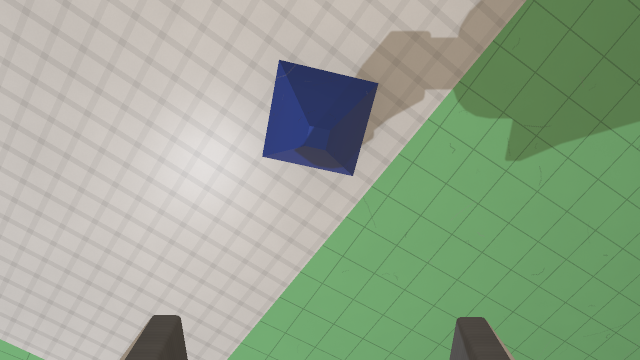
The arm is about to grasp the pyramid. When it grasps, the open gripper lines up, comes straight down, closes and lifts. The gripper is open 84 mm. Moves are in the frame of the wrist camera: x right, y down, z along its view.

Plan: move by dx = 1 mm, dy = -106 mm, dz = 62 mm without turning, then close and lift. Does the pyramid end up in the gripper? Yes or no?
No

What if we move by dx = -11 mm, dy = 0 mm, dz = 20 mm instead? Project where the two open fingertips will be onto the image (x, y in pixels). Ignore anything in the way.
(175, 318) and (400, 319)
